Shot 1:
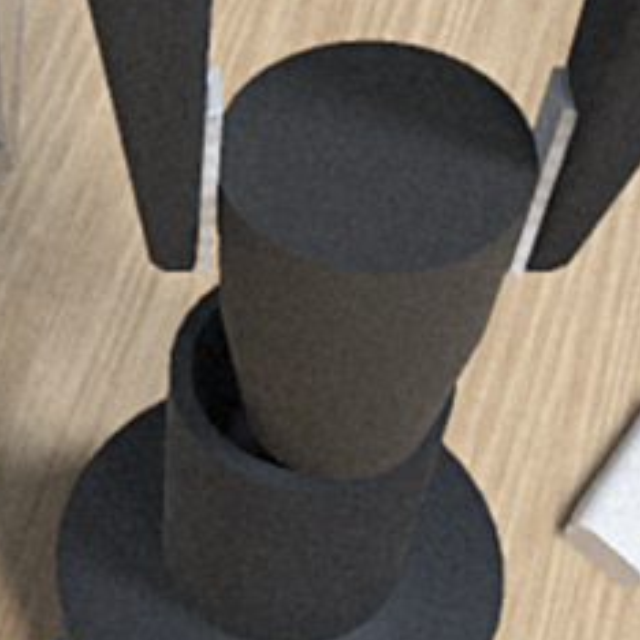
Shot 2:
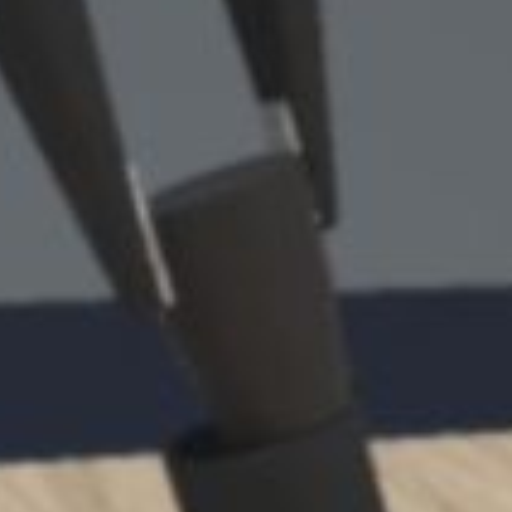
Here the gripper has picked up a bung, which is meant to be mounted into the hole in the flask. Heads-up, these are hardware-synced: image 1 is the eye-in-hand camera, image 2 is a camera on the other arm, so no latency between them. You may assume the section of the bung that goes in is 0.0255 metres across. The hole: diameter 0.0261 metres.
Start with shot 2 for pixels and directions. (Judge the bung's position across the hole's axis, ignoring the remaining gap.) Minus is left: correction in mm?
-5 mm
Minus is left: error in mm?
5 mm
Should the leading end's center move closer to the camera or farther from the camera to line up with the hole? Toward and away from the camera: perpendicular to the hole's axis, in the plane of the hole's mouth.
Farther
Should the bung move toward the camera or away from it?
away
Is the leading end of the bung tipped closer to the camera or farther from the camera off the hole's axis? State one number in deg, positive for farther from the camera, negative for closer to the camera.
0
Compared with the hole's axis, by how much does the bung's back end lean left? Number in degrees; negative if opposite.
2
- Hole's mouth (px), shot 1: [312, 370]
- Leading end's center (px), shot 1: [338, 403]
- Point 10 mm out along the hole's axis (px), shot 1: [322, 311]
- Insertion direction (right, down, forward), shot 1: [0.00, 0.48, 0.88]
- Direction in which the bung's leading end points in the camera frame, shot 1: [0.03, 0.50, 0.87]
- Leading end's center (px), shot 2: [287, 418]
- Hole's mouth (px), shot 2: [257, 426]
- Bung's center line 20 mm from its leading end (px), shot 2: [244, 291]
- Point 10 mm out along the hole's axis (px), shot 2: [238, 363]
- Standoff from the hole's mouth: 1 mm
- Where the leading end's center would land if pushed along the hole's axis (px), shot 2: [288, 421]
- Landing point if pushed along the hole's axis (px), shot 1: [337, 406]
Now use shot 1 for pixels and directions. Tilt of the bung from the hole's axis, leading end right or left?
Right
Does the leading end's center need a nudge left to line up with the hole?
Yes
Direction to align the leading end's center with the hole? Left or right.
Left
